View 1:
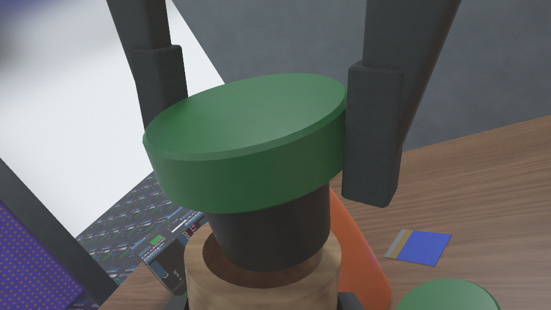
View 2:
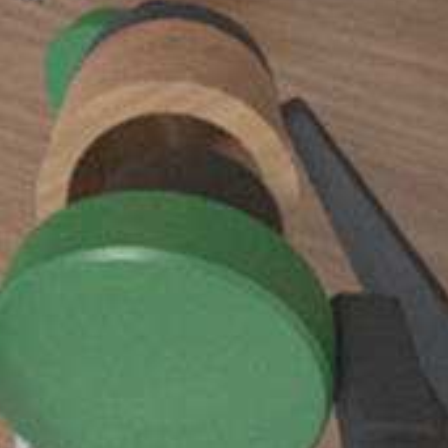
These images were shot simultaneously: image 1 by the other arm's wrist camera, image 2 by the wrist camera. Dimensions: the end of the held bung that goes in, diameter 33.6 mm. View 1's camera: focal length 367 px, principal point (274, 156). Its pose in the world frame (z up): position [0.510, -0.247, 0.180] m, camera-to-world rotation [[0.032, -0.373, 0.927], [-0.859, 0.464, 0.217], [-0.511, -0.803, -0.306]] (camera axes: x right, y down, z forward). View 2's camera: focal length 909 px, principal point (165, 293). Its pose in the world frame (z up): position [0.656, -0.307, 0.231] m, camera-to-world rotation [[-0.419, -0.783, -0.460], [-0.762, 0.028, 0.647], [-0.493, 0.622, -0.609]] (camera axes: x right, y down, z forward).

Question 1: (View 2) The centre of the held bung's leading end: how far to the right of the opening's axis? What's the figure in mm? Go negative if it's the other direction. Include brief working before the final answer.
Leading end at (189, 227), opening at (167, 209)
Gap along the axis ≈ 6.5 mm
Pushed straight in, it lands at (189, 209)
Its miss has a component of 22.3 px to the right
Scale that way ≈ 6.01 px/mm
Offset = 22.3 / 6.01 = 3.7 mm
So: 3.7

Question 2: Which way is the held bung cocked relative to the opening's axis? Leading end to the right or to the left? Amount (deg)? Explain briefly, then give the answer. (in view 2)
Leading end at (189, 227)
30 mm back along its center line: (158, 359)
If it were straight, that would be at (187, 330)
The difference has a component of 28.3 px to the left
At about 7.47 px/mm, that's 28.3 / 7.47 = 3.8 mm
Its tail end leans asin(3.8 / 30) = 7° that way, so its leading end points to the right
So: Right, 7 deg

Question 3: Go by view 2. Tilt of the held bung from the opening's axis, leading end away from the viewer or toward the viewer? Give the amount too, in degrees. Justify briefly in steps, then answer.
If it were straight, the held bung would be seen about 27° from end-on
It's seen about 38° from end-on
Its tail end leans 38 - 27 = 11° away from the viewer, so its leading end points toward the viewer
So: Toward, 11 deg

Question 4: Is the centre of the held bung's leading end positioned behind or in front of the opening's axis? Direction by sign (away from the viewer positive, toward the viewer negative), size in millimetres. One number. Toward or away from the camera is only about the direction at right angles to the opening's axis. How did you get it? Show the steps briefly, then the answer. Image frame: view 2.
View 2: leading end at (189, 227), opening at (167, 209)
View 1: leading end at (275, 230), opening at (263, 246)
Let g be the gap along the axis, d the offset away from view 2's camera, and s the offset to the right in view 2
s ≈ 3.7 mm
In view 2 it looks 2.6 mm out along the axis: 0.44 g + 0.9 d - 0.03 s = 2.6
In view 1 it looks 4.3 mm out along the axis: 0.81 g - 0.5 d - 0.29 s = 4.3
Solving: g = 6.5 mm, d = -0.2 mm
So: -0.2
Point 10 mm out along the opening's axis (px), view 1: (262, 215)
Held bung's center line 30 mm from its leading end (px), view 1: (250, 130)
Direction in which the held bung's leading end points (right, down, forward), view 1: [0.19, 0.87, 0.46]
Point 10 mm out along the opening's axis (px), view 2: (165, 237)
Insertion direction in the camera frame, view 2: [0.03, -0.52, 0.86]
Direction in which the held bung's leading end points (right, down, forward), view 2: [0.16, -0.65, 0.74]
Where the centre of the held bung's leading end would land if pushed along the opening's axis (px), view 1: (274, 249)
